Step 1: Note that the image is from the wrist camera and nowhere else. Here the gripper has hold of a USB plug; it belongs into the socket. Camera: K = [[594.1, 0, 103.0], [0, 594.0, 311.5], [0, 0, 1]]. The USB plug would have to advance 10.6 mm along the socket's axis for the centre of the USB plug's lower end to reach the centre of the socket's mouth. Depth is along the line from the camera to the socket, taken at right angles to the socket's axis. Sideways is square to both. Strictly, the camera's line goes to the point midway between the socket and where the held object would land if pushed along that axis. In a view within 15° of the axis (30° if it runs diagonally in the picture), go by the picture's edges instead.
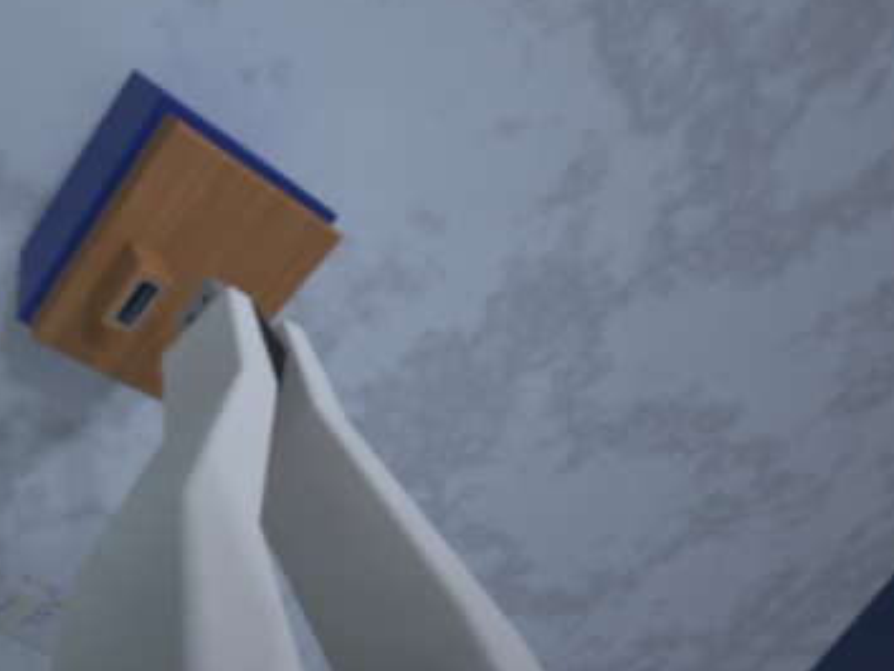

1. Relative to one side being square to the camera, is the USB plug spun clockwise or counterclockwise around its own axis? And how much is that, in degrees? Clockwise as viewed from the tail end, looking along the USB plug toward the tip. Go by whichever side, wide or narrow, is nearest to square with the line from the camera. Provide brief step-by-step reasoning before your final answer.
Across its tip, its midline runs from x=183, y=322 to x=216, y=279
Square to the camera, that would run from x=174, y=314 to x=224, y=288
So it's rolled about 28° counterclockwise
Answer: counterclockwise, 28°
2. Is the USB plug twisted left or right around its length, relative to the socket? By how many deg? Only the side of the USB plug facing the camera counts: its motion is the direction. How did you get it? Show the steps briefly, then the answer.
Across its tip, its midline runs from x=183, y=322 to x=216, y=279
Matched to the socket, that would run from x=183, y=322 to x=216, y=279
So it's rolled about 0°
Answer: 0°
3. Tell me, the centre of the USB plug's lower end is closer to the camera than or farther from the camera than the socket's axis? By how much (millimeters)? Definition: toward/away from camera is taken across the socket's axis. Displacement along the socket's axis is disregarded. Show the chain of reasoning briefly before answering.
Tip at x=199, y=301, socket at x=136, y=303
Gap along the axis ≈ 10.6 mm
Pushed straight in, it lands at x=188, y=280
Its miss has a component of 2.0 px closer to the camera
Scale that way ≈ 3.76 px/mm
Offset = 2.0 / 3.76 = 0.5 mm
Answer: closer, 0.5 mm
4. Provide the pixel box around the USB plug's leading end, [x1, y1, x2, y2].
[174, 274, 224, 326]
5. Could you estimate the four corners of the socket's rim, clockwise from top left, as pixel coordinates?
x=142, y=278, x=159, y=288, x=129, y=328, x=113, y=319
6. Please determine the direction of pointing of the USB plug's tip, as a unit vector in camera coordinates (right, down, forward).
[-0.10, -0.47, 0.88]
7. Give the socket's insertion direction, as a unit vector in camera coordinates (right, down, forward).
[-0.10, -0.48, 0.87]
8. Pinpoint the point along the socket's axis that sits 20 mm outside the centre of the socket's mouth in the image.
x=150, y=349
